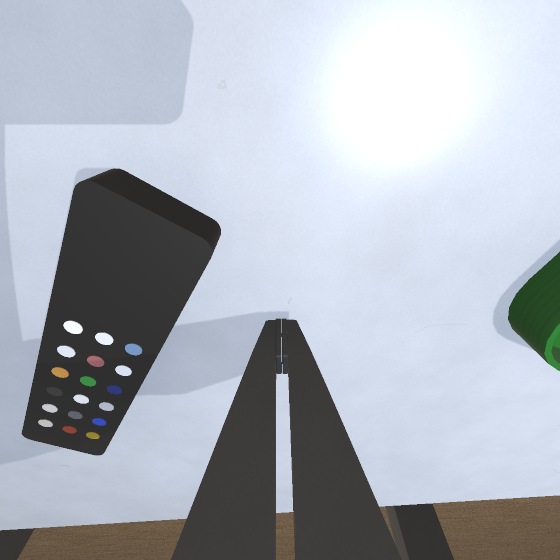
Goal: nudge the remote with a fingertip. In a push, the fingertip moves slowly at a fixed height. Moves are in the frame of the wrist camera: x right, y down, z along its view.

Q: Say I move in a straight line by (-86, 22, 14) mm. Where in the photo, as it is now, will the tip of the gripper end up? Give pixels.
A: (114, 366)

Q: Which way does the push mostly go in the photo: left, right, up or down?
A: left

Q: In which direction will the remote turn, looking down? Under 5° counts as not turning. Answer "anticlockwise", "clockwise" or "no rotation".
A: clockwise
